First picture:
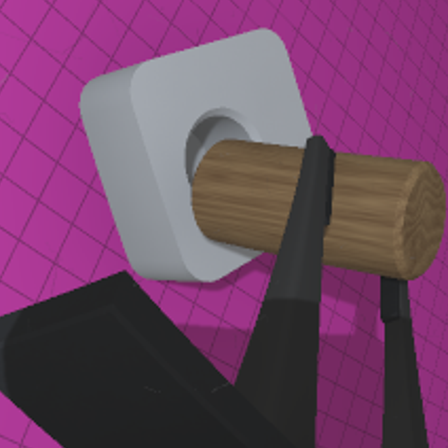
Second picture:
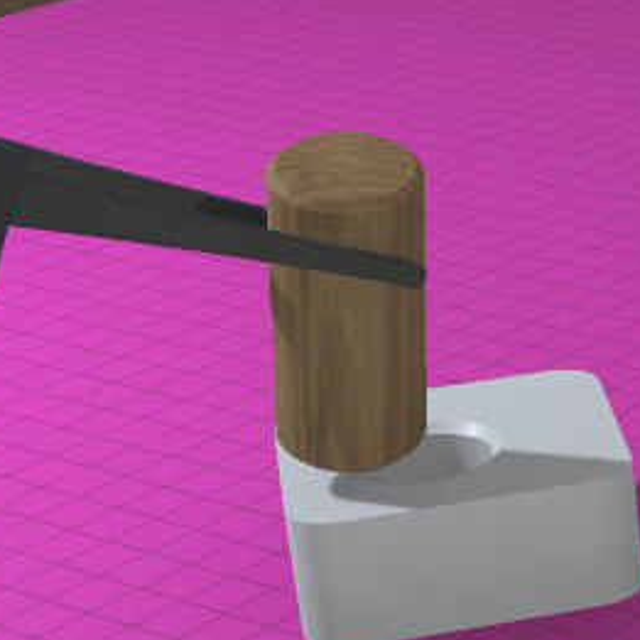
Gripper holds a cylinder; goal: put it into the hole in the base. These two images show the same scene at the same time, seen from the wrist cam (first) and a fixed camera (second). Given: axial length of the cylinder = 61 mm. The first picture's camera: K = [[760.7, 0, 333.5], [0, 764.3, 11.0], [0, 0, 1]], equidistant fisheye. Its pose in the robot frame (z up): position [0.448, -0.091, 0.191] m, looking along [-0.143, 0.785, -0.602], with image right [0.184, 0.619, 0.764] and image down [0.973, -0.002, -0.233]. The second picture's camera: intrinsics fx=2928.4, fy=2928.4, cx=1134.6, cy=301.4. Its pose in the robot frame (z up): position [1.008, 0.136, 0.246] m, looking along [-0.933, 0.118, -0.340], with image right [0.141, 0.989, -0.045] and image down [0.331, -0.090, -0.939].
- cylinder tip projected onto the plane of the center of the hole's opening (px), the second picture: [357, 470]
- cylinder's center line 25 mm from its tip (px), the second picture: [349, 327]
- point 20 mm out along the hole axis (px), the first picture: [276, 155]
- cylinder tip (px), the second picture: [351, 433]
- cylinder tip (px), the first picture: [221, 189]
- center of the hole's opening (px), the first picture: [228, 162]
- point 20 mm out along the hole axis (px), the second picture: [405, 358]
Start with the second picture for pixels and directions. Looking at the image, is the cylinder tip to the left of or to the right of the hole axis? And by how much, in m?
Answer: 0.0122 m left
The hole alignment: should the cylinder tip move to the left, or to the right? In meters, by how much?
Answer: 0.0122 m right
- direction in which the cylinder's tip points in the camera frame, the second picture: [-0.12, 0.84, 0.53]
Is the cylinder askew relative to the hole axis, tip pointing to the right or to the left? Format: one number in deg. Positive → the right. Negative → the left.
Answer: -6
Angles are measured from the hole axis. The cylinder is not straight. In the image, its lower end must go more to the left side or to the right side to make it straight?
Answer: right
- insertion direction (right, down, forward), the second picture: [0.05, 0.94, 0.34]
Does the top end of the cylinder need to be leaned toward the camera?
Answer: No
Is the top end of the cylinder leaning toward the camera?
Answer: Yes
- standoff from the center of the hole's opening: 0.0077 m
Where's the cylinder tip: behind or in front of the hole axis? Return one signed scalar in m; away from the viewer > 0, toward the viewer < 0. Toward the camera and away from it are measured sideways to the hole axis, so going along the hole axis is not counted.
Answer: -0.0048
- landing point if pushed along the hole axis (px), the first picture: [203, 191]
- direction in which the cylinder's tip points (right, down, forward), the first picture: [-0.86, -0.01, 0.51]
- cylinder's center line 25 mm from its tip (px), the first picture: [297, 202]
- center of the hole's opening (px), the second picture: [418, 452]
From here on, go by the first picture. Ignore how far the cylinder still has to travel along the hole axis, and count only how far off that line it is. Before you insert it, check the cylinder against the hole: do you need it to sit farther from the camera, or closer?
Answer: Farther
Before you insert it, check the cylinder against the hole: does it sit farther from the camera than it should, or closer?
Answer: Closer
